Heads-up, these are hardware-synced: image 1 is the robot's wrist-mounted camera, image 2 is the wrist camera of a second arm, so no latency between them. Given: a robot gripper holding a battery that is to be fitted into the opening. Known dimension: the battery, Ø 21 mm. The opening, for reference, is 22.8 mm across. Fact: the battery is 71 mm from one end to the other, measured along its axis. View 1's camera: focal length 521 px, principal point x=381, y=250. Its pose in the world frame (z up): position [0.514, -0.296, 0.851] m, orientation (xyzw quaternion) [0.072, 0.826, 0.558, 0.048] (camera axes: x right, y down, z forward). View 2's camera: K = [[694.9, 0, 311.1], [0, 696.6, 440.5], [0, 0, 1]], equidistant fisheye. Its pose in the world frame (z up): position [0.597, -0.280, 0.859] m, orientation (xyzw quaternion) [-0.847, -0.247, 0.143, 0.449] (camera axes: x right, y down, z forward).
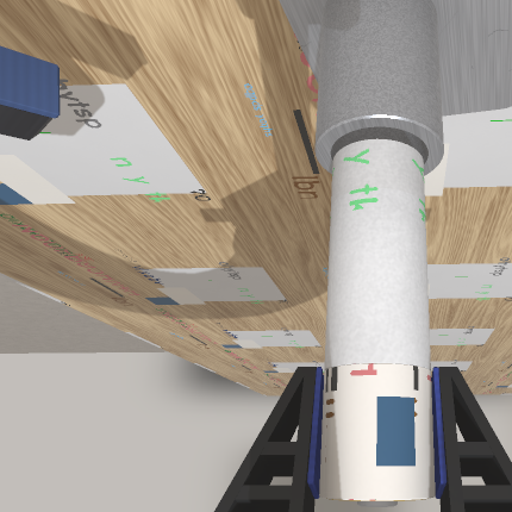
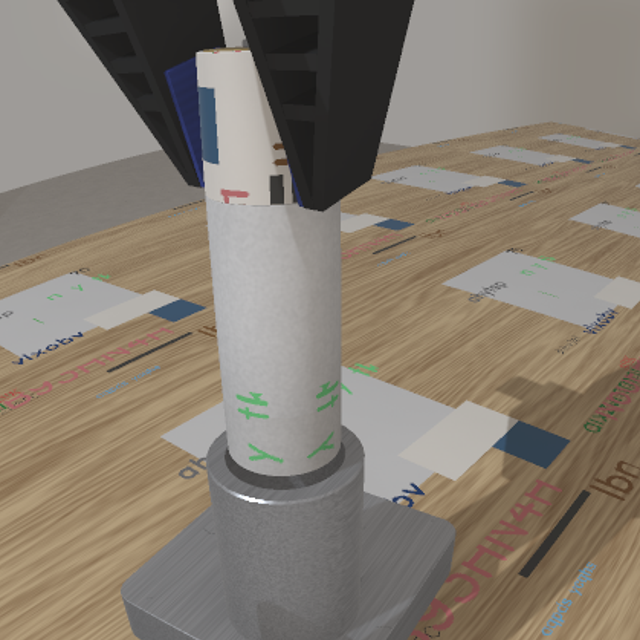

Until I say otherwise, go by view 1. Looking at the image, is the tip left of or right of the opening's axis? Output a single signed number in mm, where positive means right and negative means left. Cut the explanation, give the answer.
-0.3
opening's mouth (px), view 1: x=379, y=155
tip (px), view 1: x=378, y=163
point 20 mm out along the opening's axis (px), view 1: x=379, y=234
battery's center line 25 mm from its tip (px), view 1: x=377, y=264
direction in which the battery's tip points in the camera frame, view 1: [0.00, -0.93, 0.37]
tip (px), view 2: x=284, y=444
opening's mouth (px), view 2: x=284, y=452
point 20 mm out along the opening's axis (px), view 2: x=280, y=357
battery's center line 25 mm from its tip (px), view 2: x=278, y=320
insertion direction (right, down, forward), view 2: [0.02, 0.83, 0.56]
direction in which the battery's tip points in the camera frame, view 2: [0.02, 0.83, 0.56]
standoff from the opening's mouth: 2.2 mm
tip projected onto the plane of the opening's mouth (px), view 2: x=285, y=454
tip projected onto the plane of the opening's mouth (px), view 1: x=378, y=155
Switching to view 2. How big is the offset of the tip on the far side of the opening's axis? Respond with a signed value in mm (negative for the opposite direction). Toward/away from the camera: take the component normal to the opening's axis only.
-0.4
